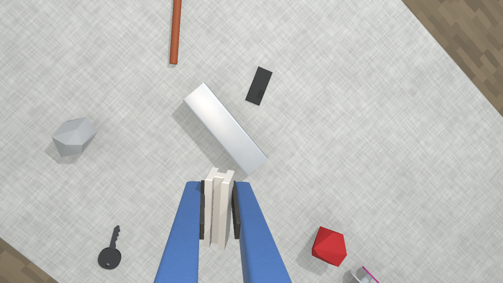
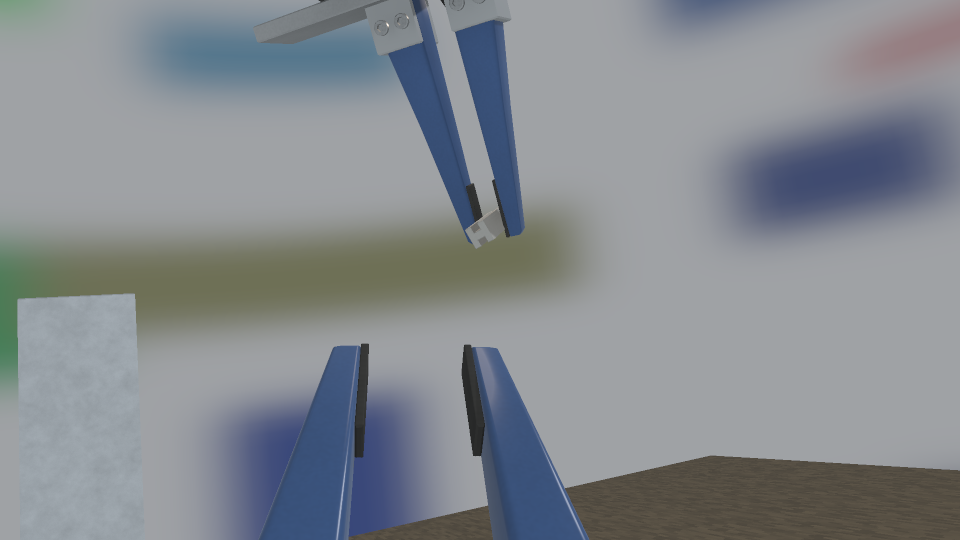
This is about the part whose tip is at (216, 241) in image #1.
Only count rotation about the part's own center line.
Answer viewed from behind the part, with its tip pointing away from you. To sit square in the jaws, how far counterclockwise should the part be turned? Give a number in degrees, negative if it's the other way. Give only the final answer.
16

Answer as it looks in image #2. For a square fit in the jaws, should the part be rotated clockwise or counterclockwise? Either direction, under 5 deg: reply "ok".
clockwise

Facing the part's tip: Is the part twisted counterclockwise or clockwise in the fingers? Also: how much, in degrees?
counterclockwise, 16 deg

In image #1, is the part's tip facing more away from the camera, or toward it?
away

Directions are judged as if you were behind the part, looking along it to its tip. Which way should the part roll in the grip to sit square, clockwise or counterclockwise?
counterclockwise
